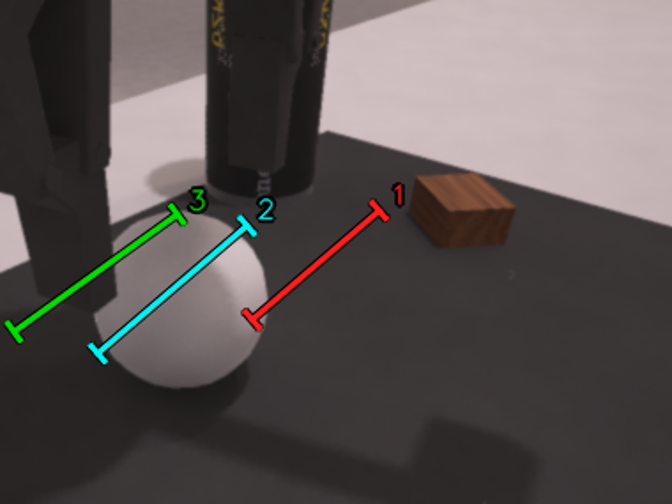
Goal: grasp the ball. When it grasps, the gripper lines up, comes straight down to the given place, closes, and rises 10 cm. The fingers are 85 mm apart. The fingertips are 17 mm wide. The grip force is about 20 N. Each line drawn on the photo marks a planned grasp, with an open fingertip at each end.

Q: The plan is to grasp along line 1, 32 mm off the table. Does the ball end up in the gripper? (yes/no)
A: no
